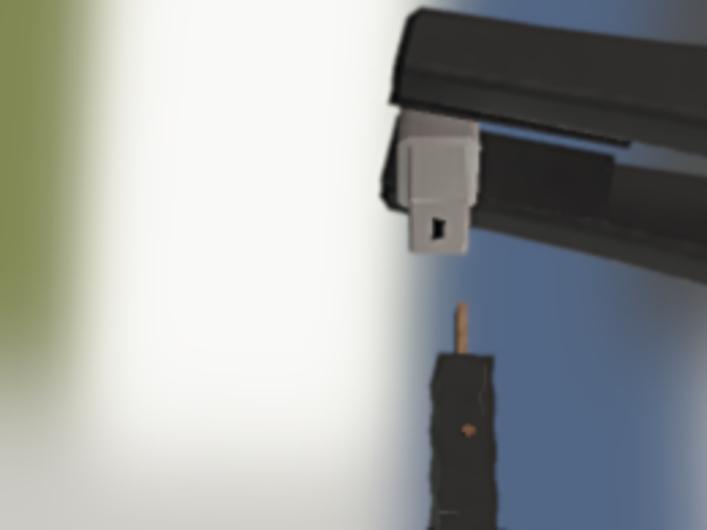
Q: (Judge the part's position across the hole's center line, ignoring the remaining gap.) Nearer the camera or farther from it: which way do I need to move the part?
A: Nearer the camera.

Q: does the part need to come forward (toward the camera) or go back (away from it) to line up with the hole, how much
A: forward, 4.1 mm

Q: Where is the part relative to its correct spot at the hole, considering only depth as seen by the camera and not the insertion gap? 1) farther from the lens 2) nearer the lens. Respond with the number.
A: 1

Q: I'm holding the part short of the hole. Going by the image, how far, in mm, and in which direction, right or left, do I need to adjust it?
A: 2.7 mm, left

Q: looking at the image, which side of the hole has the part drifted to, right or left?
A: right

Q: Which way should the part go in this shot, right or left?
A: It should go left.

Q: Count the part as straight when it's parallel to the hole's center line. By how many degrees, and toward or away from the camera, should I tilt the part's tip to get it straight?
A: 7.3 degrees, away from the camera.
